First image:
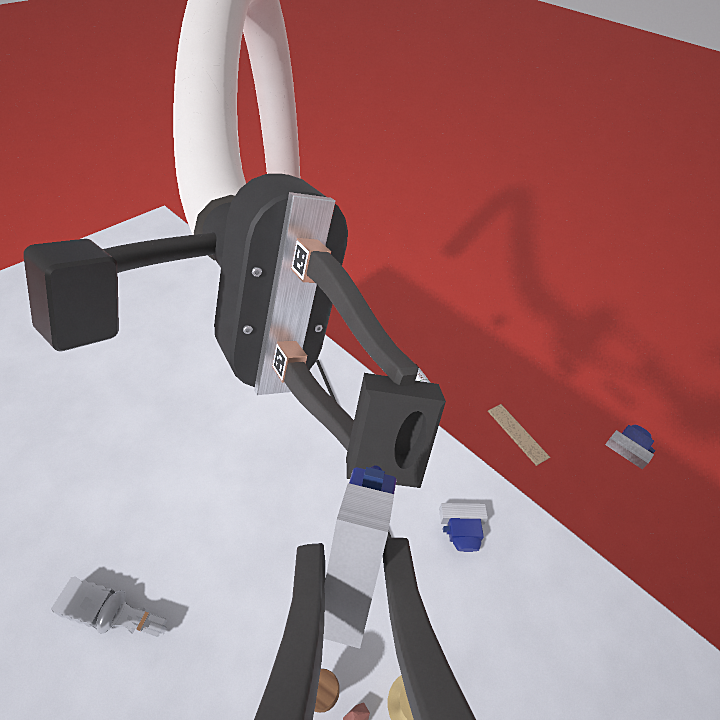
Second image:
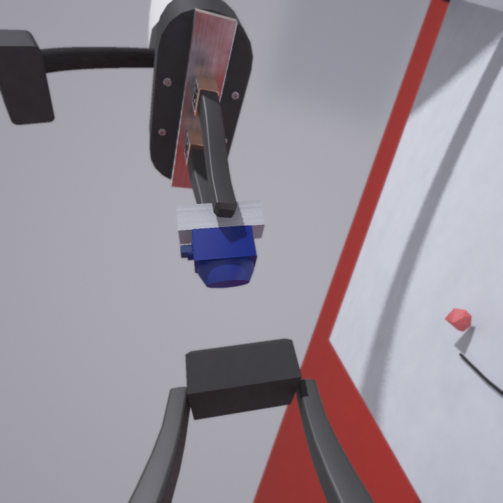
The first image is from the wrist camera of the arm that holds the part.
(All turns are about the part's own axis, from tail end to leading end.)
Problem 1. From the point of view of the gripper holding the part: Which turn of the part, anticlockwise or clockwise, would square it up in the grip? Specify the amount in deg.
Anticlockwise, 13 deg

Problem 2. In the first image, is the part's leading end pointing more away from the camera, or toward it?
Away

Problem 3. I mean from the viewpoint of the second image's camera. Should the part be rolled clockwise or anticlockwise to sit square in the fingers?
Clockwise

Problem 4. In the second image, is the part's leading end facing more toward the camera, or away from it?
Toward
